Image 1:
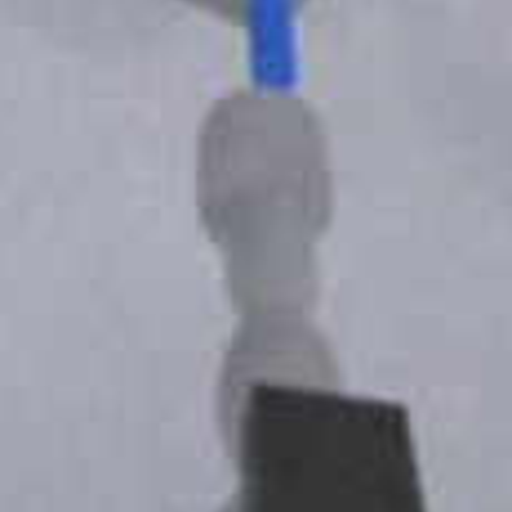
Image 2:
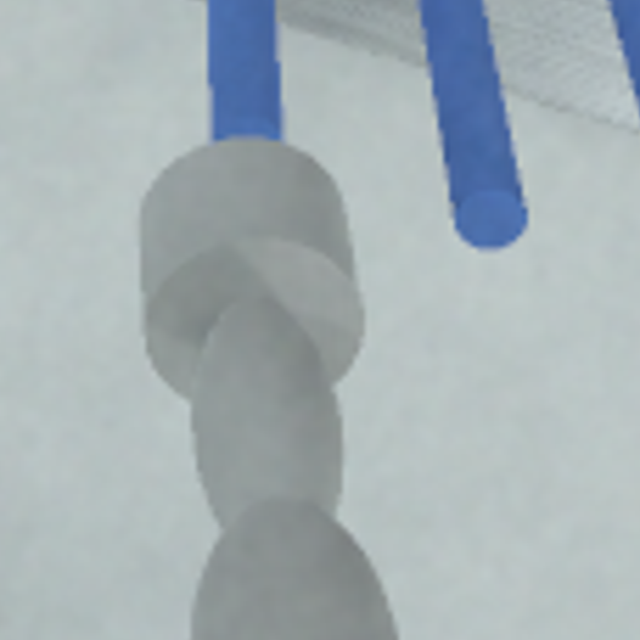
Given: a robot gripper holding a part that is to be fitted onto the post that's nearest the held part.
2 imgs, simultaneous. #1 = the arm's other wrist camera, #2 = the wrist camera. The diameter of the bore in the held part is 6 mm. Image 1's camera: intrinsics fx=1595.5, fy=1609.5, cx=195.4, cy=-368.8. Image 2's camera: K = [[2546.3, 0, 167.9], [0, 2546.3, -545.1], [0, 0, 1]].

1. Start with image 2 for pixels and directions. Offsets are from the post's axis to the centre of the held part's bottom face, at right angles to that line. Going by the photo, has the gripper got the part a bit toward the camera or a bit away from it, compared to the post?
A bit toward the camera, 2 mm.

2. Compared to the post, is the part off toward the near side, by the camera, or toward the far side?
Toward the near side, 2 mm.

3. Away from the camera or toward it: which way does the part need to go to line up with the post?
away

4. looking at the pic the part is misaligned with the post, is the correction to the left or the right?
to the right

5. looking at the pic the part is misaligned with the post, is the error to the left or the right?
to the left

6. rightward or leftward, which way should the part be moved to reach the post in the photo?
rightward

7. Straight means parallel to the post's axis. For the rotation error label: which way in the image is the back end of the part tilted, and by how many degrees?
Right, 3°

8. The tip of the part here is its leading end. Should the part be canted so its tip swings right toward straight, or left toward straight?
Right

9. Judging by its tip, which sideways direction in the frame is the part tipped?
Left
